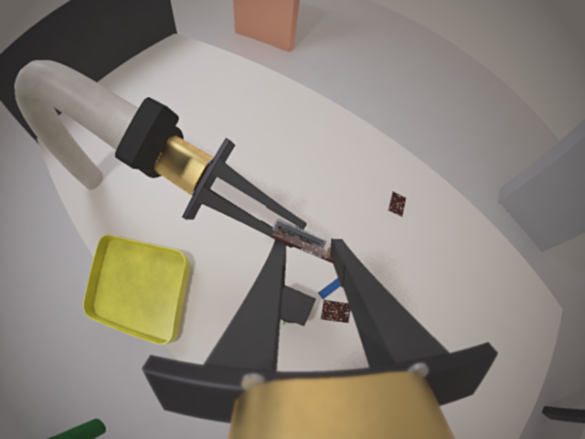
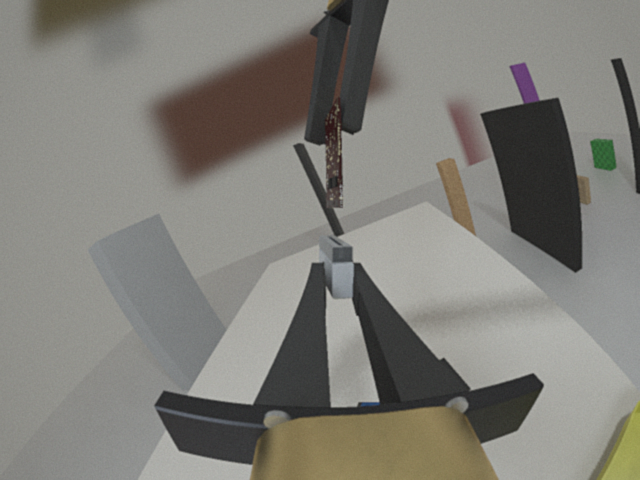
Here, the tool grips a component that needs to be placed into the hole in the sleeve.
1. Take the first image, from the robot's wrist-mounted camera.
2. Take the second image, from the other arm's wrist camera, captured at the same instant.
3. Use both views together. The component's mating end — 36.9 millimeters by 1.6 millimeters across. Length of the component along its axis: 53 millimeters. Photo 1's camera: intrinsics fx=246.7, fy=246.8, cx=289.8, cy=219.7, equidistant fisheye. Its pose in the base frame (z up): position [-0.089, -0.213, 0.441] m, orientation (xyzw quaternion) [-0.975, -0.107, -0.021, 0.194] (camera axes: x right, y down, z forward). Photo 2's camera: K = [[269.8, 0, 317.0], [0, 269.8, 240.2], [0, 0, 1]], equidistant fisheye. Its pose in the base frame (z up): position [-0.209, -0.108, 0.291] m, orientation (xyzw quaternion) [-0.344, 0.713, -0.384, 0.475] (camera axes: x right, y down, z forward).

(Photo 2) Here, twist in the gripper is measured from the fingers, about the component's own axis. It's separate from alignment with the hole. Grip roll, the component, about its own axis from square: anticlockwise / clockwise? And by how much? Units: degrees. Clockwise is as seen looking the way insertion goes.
Clockwise, 23°
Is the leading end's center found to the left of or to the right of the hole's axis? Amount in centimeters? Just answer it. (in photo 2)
Right, 0.02 cm
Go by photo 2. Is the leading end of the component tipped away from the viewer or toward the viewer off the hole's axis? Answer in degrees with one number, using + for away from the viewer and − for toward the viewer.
0
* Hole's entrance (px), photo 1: (299, 235)
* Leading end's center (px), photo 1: (299, 238)
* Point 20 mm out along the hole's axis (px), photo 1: (300, 238)
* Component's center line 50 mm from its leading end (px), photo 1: (302, 248)
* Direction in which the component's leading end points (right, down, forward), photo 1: [0.01, -0.04, 1.00]
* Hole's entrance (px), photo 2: (333, 240)
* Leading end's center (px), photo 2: (333, 207)
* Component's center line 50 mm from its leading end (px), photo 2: (331, 114)
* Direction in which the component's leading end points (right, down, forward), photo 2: [0.02, 0.99, 0.13]
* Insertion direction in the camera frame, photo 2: [0.01, 0.99, 0.14]
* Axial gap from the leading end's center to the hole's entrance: 1.69 cm
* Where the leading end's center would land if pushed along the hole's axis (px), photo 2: (334, 240)
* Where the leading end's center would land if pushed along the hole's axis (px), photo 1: (299, 235)
